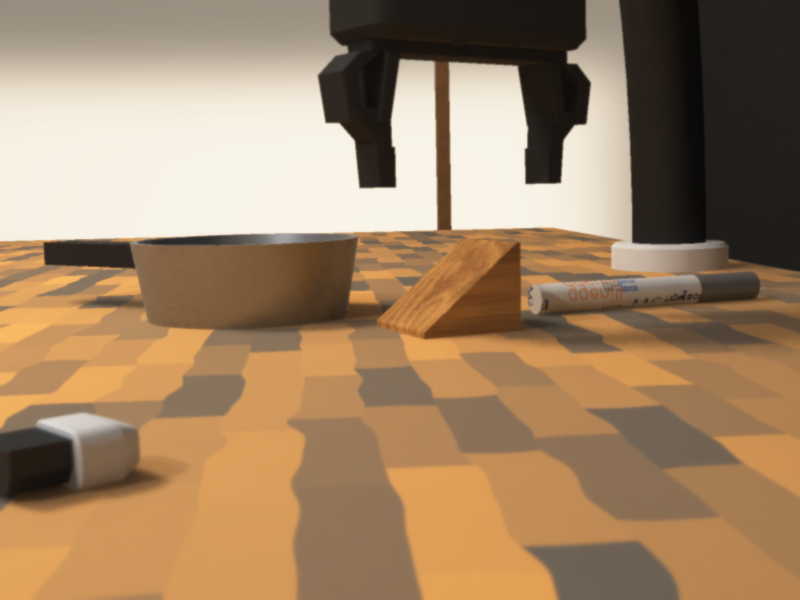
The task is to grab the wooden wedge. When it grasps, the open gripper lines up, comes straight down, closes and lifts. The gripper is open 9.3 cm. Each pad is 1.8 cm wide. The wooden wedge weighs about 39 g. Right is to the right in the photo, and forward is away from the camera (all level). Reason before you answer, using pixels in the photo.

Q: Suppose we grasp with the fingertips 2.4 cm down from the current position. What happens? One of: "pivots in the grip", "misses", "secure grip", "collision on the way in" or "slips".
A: Open fingertips: [386, 239] and [536, 231]
Their height above the table: 4.5 cm
Way in: clear.
Between the pads: nothing. They close 0.3 cm short of it.
Answer: misses
